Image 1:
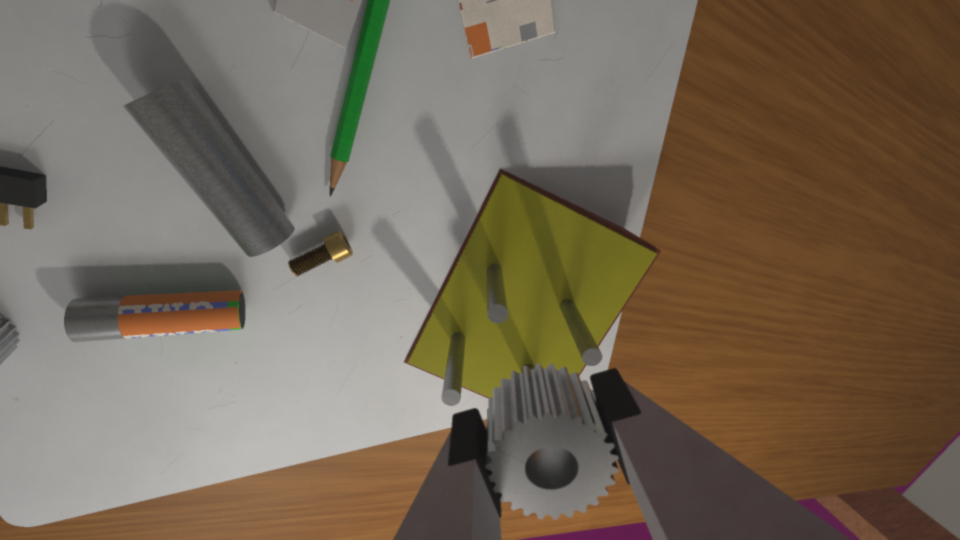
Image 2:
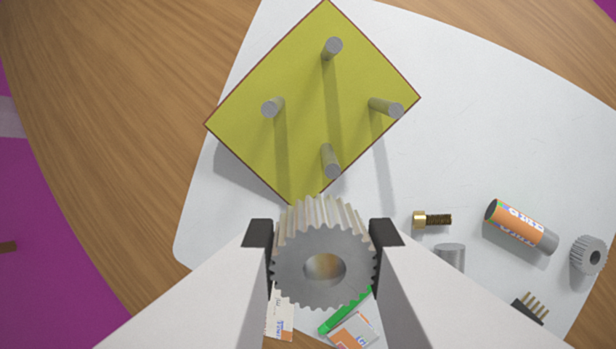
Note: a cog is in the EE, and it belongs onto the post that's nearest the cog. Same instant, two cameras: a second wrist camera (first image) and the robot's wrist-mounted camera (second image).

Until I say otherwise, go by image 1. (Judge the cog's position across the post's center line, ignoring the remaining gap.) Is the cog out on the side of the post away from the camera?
No
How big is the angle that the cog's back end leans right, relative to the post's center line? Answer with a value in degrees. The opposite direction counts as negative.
-2
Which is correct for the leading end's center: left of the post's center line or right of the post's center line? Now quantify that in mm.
11.0 mm right
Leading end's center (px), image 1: (542, 411)
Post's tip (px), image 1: (497, 313)
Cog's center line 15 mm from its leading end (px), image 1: (548, 447)
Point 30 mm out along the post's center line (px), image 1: (500, 343)
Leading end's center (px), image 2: (319, 235)
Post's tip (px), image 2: (332, 171)
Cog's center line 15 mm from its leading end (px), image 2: (322, 257)
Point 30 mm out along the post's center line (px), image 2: (337, 187)
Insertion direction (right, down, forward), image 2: [-0.01, -0.29, 0.96]
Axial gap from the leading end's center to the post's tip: 81.1 mm
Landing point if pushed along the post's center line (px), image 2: (314, 172)
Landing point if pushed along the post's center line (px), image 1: (519, 305)
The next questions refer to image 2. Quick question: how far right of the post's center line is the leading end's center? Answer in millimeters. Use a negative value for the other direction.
-11.2
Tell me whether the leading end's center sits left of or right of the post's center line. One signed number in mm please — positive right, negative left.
-11.2
